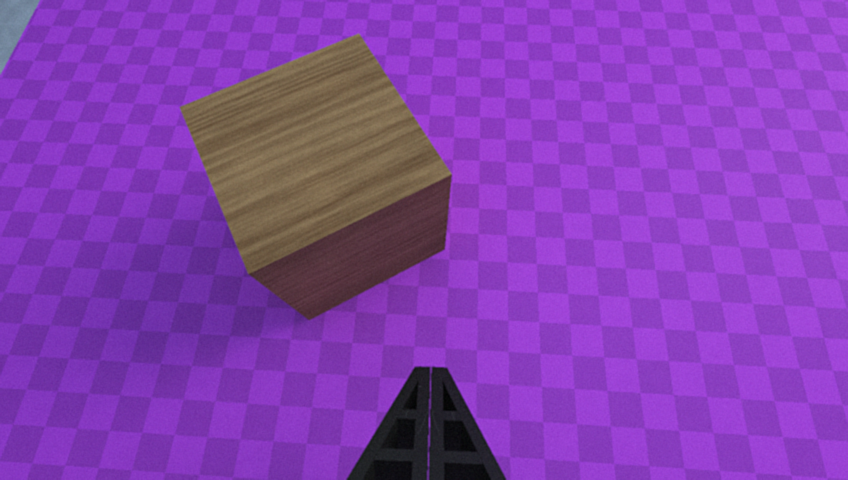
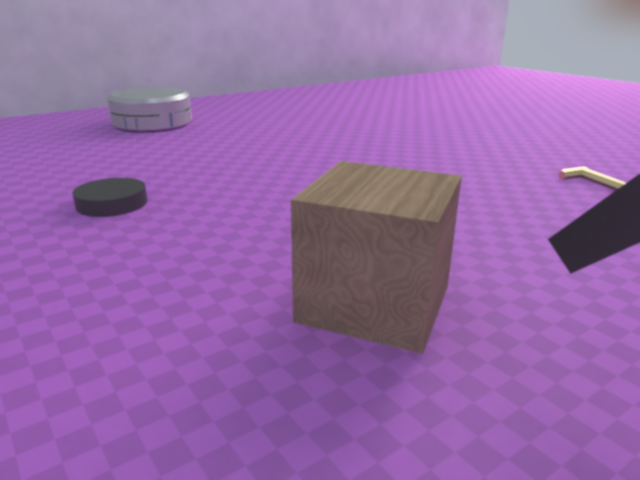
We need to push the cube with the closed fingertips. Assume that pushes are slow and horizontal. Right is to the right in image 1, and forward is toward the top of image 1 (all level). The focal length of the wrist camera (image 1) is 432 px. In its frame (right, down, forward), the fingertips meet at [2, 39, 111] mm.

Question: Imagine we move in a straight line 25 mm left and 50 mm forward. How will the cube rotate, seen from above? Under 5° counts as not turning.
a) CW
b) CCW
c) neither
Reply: c

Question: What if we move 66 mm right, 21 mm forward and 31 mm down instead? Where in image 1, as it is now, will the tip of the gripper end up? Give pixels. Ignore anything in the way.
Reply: [626, 330]

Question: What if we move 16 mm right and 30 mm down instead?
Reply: [481, 396]

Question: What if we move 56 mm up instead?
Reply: [430, 374]

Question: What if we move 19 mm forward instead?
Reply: [429, 319]

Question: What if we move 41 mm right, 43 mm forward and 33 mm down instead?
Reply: [542, 271]
